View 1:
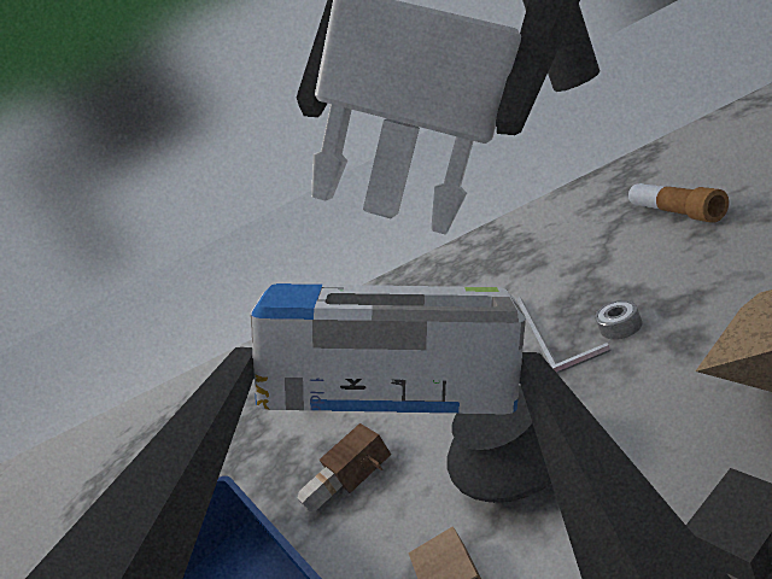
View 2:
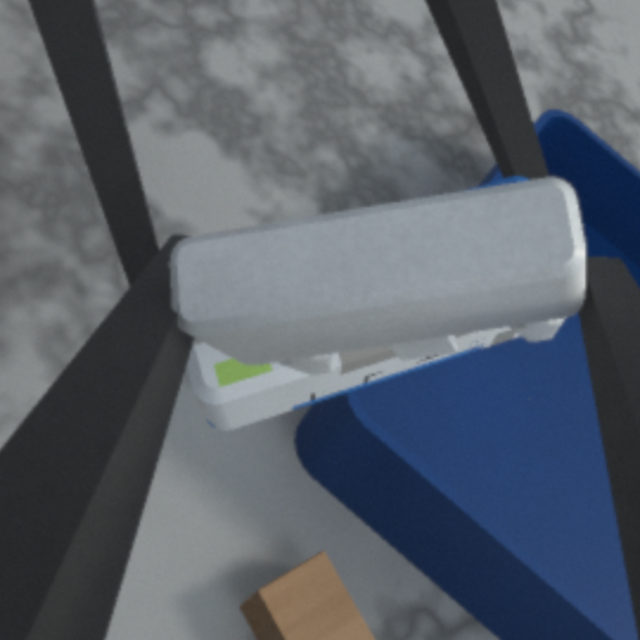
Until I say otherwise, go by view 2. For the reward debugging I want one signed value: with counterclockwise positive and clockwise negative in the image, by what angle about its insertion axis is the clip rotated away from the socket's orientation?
-11°
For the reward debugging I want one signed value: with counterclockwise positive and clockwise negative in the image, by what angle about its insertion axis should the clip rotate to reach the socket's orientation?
11°
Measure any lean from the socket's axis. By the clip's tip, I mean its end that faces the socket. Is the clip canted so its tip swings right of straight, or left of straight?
Right
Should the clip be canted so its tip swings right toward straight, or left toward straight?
Left
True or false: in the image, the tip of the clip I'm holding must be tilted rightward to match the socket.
False
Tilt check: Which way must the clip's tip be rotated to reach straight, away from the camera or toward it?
The tip must be rotated 7° toward the camera.
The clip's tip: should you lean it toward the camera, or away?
toward
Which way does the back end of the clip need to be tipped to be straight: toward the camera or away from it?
The back end needs to be tipped away from the camera.
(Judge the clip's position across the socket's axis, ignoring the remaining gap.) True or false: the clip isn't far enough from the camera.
True
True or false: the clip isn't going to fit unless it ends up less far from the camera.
False
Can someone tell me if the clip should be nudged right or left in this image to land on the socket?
It should be nudged left.
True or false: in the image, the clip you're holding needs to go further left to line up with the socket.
True
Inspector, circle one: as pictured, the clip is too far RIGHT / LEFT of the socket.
Right
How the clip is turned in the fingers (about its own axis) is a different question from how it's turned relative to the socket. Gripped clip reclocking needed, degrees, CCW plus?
-10°
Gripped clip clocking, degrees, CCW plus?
+10°
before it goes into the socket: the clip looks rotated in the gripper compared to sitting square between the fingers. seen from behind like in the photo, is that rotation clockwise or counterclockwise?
counterclockwise
